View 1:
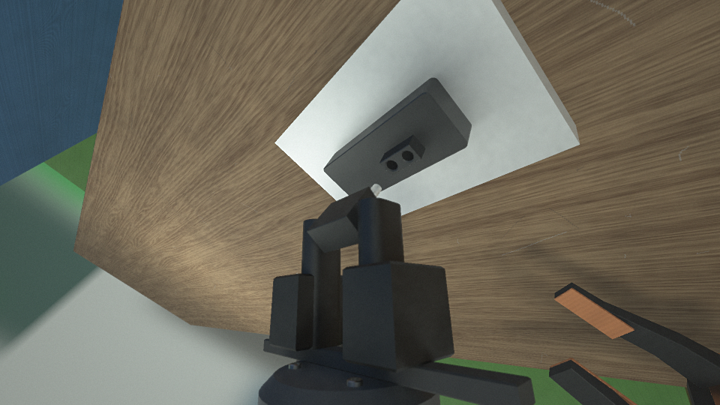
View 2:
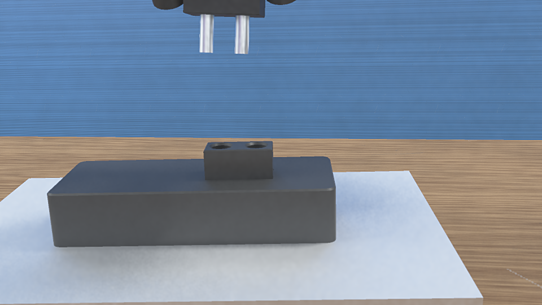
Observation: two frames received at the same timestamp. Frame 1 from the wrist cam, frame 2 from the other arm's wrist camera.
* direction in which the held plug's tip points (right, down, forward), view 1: [0.42, -0.56, 0.71]
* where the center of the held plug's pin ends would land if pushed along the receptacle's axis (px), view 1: (386, 156)
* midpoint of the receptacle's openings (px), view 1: (399, 161)
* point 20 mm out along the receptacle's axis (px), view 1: (388, 184)
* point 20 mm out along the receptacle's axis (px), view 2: (236, 86)
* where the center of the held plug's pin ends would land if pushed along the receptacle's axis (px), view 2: (228, 140)
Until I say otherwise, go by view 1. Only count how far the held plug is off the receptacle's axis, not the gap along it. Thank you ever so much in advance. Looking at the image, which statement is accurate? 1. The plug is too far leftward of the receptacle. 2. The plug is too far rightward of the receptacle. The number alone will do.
1
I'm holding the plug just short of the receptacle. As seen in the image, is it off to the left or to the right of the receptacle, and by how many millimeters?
To the left, 7 mm
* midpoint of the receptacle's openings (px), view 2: (238, 145)
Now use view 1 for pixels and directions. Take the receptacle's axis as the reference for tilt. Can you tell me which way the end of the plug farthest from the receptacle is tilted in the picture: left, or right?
Left
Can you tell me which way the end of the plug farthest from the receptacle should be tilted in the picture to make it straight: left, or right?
Right
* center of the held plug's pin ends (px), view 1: (367, 192)
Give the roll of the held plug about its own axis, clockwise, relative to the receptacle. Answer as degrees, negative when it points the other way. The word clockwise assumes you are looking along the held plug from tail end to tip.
5.6
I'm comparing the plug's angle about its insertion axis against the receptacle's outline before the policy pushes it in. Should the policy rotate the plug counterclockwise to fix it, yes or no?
Yes.
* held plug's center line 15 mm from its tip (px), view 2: (225, 7)
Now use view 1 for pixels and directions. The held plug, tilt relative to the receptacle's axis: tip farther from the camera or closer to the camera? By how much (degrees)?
farther, 6.8 degrees
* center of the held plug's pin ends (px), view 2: (223, 53)
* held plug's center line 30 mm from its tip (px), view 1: (339, 229)
